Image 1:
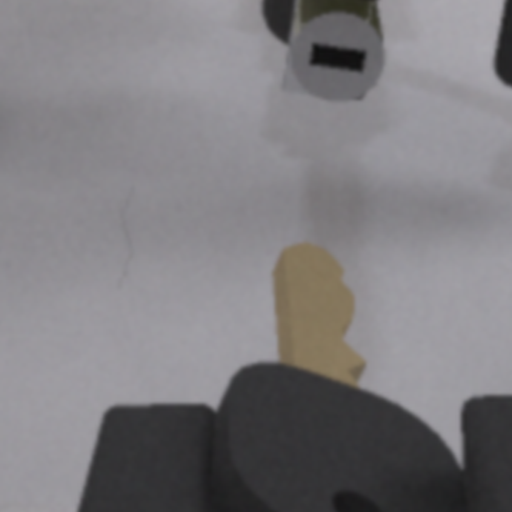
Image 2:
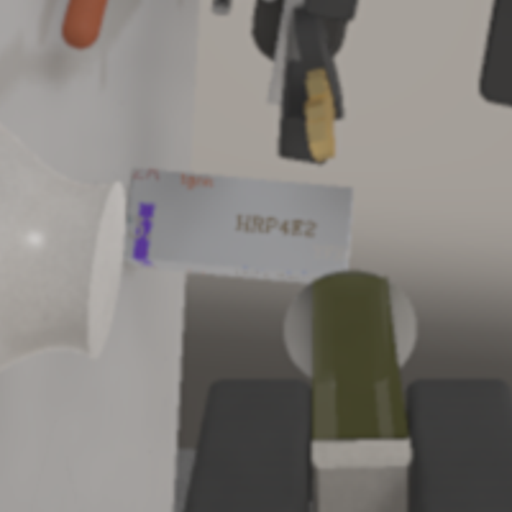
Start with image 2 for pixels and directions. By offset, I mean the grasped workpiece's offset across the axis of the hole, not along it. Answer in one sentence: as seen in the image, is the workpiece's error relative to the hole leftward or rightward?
Its error is leftward.
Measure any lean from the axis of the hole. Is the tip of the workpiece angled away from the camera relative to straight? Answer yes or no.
yes
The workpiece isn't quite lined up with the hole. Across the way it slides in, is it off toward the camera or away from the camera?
away
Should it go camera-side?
Yes.
